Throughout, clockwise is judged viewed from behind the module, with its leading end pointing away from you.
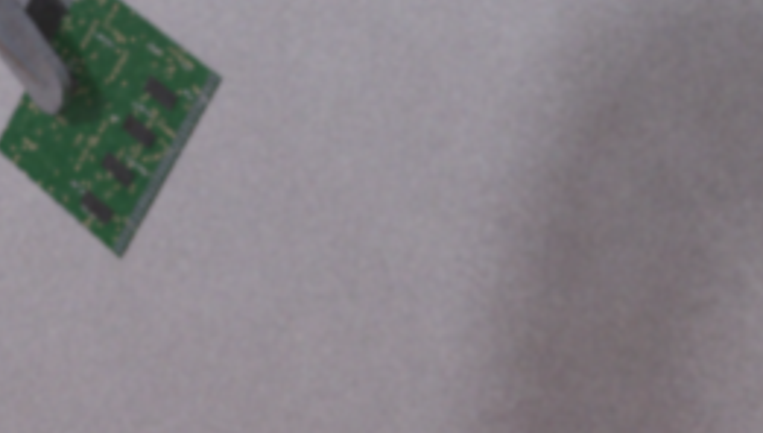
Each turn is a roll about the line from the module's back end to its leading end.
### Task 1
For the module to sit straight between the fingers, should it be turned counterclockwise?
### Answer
no
